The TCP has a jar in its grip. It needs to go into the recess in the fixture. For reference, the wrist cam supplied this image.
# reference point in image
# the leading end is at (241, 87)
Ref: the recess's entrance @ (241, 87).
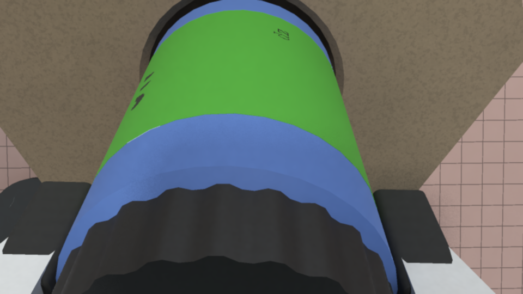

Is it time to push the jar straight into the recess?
Yes. It's lined up and straight, so slide it straight in.
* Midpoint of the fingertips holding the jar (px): (233, 205)
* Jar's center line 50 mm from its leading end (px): (234, 200)
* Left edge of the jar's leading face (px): (158, 81)
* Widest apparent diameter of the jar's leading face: 167 px
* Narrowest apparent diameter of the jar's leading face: 151 px
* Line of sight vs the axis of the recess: 26°
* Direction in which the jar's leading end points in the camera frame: [0.00, -0.54, 0.84]
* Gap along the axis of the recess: 0.2 mm
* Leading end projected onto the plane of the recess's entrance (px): (241, 87)
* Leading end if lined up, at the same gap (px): (241, 87)
